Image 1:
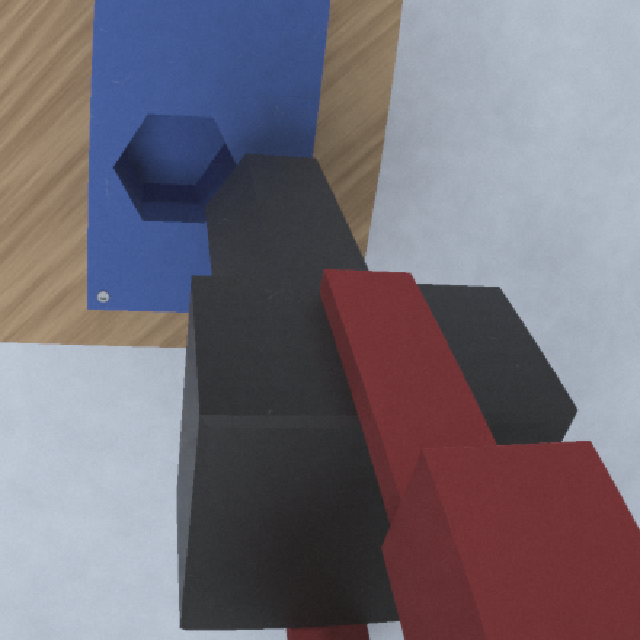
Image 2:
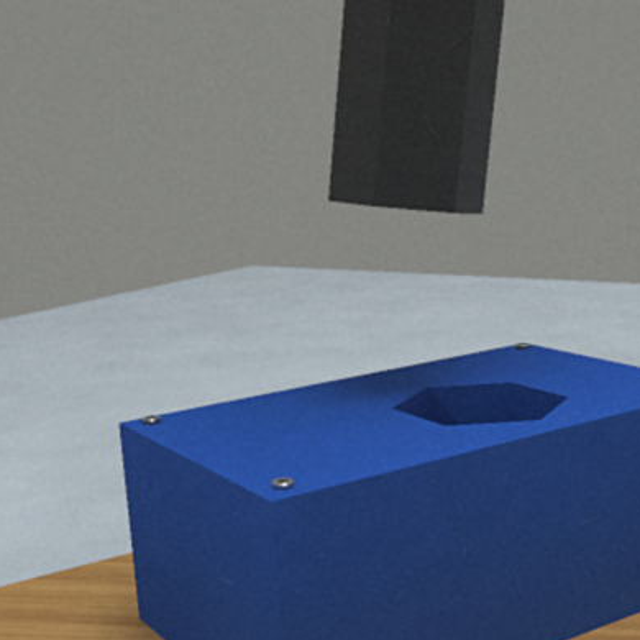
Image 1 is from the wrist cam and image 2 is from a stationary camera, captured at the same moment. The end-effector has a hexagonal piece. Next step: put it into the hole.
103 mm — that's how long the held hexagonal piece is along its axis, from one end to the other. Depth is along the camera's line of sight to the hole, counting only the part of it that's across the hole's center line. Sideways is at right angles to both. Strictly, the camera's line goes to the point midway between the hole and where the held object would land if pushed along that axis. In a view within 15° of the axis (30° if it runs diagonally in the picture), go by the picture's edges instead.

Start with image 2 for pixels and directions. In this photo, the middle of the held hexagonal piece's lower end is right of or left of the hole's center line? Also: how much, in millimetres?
15.3 mm left
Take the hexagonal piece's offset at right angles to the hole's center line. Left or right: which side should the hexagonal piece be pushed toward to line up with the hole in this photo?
right
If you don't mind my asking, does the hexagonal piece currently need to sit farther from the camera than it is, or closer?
closer
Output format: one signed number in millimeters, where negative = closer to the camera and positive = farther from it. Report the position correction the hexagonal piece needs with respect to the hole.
-17.2
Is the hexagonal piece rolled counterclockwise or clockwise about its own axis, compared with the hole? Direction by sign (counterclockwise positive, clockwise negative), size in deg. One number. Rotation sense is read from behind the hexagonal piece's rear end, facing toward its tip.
1
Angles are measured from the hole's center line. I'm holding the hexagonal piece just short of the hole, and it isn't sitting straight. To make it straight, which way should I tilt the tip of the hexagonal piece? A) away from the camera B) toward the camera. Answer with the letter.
A
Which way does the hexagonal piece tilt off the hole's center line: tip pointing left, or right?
Left
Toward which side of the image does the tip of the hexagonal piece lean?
Left
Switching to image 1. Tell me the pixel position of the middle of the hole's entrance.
(177, 169)
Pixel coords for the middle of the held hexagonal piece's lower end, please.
(273, 210)
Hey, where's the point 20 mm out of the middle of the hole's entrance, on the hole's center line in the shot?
(180, 188)
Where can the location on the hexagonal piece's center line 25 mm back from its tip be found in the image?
(288, 260)
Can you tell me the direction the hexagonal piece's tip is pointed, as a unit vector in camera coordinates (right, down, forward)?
[-0.04, -0.57, 0.82]
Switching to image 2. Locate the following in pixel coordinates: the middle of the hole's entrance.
(480, 402)
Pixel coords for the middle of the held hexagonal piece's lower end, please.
(405, 207)
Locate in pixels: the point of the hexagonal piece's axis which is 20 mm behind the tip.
(414, 118)
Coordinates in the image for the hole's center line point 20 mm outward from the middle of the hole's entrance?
(477, 314)
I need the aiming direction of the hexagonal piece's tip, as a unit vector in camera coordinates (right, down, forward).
[-0.09, 0.98, 0.18]
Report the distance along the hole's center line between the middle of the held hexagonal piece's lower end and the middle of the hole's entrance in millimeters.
42.6 mm
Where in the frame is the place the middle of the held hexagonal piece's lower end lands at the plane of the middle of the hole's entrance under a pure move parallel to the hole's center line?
(413, 386)
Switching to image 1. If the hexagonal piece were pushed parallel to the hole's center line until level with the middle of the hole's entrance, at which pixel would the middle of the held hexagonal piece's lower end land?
(249, 167)
